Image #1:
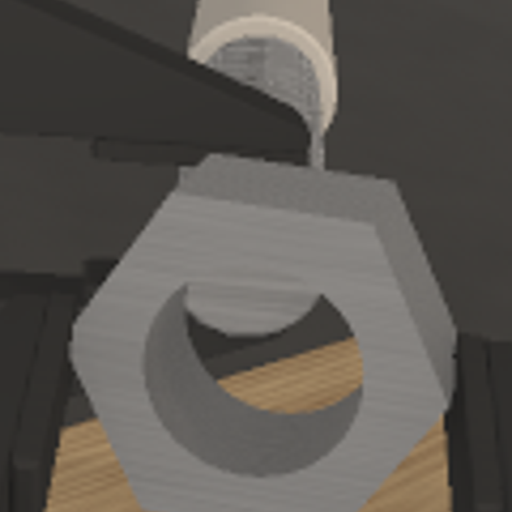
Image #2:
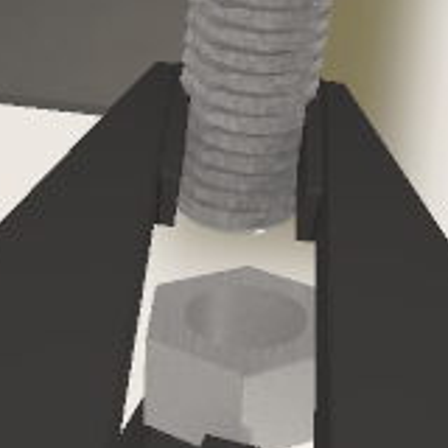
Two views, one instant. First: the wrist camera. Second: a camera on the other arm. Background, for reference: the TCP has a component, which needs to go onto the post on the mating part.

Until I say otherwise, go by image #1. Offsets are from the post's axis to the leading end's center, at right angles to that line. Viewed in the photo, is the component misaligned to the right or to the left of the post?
Right
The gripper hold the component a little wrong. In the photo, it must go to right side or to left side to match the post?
Left side
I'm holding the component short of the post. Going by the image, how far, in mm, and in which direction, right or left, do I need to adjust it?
3.4 mm, left
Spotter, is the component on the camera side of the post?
Yes
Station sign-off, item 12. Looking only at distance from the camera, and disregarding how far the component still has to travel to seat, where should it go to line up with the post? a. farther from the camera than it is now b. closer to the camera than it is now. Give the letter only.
a
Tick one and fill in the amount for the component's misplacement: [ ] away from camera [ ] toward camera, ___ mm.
Toward camera, 3.6 mm
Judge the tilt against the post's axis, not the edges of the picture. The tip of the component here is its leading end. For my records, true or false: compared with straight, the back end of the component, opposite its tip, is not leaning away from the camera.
True
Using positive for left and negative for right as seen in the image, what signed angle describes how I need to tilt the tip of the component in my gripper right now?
10°
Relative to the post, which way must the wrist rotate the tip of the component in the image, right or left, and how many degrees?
Left, 10 degrees
